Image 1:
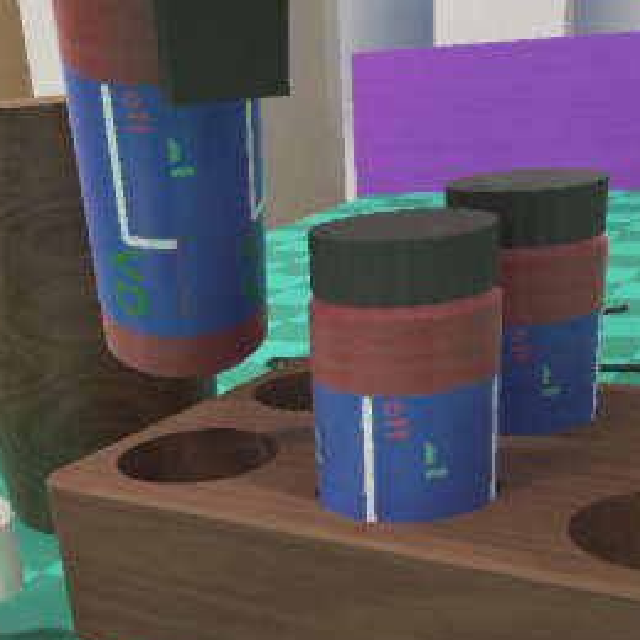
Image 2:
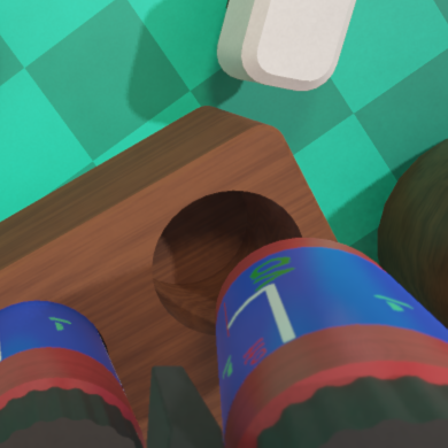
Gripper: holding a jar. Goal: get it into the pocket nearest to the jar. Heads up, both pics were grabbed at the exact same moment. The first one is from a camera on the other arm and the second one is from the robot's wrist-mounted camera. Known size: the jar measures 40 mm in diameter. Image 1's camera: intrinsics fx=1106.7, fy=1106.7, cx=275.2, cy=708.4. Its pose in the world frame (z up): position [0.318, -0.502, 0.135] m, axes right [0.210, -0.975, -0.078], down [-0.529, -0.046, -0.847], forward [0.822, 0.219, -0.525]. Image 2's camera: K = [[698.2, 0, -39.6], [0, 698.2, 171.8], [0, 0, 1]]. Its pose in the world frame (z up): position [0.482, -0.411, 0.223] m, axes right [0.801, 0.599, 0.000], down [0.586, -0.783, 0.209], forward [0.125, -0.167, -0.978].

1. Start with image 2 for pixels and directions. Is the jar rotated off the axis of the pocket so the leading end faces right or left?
Right

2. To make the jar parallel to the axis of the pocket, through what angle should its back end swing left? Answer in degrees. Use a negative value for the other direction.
-18.7

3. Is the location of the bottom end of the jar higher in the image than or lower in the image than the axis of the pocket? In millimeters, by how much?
4.0 mm lower

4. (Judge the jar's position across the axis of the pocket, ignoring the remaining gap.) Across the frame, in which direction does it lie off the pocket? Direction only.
right

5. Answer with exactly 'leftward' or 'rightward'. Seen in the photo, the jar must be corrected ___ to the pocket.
leftward

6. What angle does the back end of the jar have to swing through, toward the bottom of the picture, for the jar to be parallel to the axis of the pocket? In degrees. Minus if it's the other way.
5.5

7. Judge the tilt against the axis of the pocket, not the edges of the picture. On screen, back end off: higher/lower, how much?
Higher, 5.5°

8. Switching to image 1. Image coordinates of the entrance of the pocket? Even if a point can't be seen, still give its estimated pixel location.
(197, 454)

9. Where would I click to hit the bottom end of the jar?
(188, 335)

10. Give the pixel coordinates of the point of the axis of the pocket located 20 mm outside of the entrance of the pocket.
(188, 375)

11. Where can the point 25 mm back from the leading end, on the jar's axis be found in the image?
(178, 239)

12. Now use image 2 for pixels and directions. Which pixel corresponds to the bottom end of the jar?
(306, 320)

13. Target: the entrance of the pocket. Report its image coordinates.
(228, 264)

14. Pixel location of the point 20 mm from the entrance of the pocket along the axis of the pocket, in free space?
(259, 292)

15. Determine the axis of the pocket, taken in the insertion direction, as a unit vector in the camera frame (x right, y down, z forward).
[0.00, -0.21, 0.98]

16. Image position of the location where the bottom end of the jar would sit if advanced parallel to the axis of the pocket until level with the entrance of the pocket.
(257, 278)

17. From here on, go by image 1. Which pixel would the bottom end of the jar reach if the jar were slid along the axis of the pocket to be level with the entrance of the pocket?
(200, 442)
